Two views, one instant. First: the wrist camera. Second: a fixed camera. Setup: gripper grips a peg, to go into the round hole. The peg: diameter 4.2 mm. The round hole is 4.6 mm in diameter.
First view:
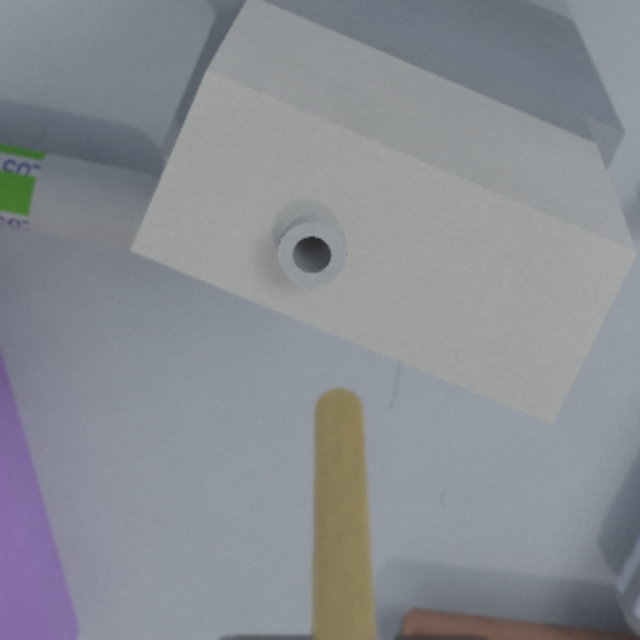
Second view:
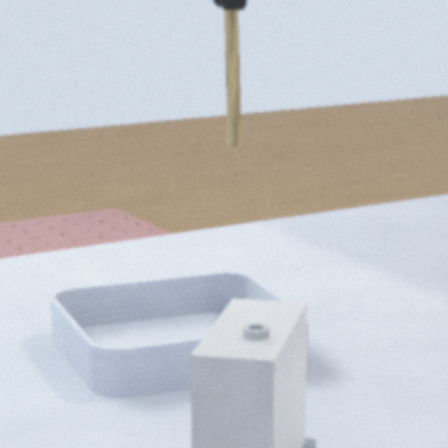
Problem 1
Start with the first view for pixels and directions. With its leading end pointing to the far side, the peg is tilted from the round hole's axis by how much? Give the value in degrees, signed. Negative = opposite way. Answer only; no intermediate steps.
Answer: 1
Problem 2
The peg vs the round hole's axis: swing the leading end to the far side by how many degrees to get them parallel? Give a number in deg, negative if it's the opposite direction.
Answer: -1
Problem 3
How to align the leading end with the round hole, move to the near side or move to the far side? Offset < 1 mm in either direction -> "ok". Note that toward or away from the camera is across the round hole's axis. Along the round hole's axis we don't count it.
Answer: Far side
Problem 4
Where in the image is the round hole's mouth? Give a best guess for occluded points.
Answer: [311, 254]
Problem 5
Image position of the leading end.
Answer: [339, 410]
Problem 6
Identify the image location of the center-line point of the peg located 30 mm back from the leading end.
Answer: [343, 596]
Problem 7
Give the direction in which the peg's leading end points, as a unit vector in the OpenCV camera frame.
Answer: [-0.06, -0.21, 0.98]
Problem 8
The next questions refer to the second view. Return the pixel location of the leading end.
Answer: [234, 146]
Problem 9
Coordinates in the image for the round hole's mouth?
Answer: [256, 327]
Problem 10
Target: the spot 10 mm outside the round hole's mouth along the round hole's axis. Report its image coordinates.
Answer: [256, 295]
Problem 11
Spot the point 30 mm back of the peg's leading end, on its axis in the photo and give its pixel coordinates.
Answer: [231, 42]
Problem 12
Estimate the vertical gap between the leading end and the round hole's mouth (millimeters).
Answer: 54 mm
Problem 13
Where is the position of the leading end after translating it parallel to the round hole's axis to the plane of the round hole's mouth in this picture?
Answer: [235, 322]
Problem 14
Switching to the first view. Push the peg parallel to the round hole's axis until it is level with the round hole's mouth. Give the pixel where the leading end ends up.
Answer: [362, 213]
